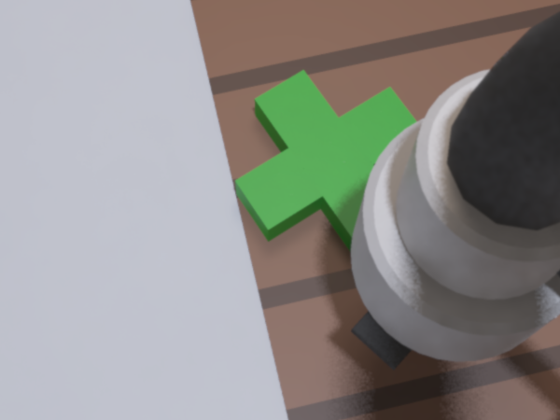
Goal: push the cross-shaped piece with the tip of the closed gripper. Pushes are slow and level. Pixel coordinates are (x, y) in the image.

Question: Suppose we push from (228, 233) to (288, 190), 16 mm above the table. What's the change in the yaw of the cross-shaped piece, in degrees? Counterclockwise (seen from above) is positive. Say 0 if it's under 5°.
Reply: 0
